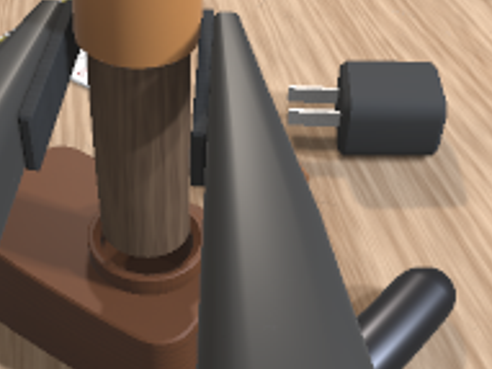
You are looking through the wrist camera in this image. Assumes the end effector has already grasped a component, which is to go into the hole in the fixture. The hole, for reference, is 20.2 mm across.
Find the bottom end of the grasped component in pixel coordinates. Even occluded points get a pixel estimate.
(145, 229)
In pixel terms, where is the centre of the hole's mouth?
(146, 235)
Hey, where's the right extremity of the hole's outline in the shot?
(193, 233)
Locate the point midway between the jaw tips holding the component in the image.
(139, 29)
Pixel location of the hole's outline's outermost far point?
(144, 203)
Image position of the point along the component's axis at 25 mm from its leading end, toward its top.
(141, 148)
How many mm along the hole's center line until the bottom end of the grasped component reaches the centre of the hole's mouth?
5.5 mm
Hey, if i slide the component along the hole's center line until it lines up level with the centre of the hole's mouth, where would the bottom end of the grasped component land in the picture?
(146, 245)
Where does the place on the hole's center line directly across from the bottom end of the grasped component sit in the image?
(145, 219)
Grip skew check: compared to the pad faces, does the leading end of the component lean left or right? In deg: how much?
0 degrees
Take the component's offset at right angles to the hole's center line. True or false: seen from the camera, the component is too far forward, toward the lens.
True
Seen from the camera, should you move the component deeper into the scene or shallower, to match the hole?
Deeper
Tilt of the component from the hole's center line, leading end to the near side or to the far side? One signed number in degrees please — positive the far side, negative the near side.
0
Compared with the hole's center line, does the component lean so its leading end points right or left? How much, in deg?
0 degrees
